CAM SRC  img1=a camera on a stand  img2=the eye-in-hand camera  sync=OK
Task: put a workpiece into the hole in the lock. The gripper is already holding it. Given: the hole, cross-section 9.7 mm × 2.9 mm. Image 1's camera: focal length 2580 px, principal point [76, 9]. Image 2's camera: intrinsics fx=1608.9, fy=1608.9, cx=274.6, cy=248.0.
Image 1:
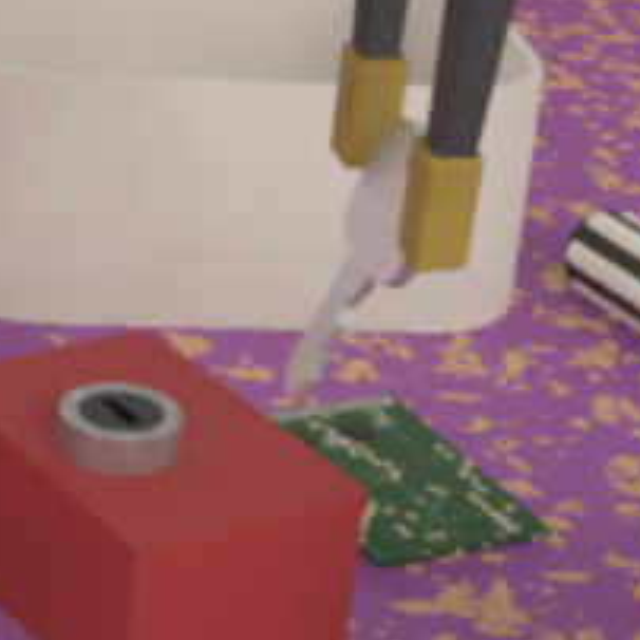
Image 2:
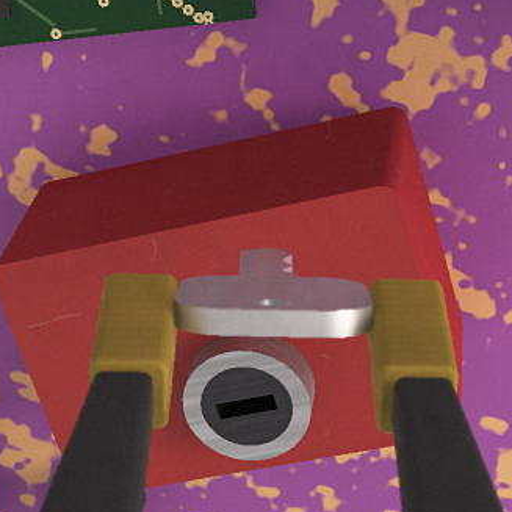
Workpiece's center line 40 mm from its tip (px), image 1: [399, 201]
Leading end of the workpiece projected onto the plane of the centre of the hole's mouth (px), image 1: [290, 412]
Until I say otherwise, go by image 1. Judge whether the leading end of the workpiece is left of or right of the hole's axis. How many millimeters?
Right, 28.7 mm
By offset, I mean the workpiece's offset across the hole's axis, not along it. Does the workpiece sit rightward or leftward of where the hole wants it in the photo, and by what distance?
Rightward, 28.7 mm
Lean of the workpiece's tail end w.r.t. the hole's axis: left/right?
Right
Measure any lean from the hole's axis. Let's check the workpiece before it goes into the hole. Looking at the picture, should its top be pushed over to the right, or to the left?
Left
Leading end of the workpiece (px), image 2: [270, 255]
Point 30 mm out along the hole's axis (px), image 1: [136, 248]
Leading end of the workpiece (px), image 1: [292, 396]
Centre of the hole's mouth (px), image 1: [120, 411]
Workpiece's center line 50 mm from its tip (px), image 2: [273, 320]
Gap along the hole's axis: 3.0 mm
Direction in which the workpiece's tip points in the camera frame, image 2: [-0.01, -0.15, 0.99]
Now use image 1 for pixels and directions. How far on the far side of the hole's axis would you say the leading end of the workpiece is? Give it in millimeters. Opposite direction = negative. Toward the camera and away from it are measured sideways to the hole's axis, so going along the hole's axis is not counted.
+6.9
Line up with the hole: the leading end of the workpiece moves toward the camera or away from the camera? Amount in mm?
Toward, 6.9 mm
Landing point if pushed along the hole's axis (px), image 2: [272, 246]
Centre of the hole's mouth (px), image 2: [246, 406]
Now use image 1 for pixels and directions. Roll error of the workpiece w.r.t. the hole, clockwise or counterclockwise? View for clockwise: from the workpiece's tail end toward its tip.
Clockwise
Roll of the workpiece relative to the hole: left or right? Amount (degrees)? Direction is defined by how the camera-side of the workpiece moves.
Left, 16°
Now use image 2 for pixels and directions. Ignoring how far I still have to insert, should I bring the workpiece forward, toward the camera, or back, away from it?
I should bring it back.
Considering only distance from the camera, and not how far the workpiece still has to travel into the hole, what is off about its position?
It is too close to the camera
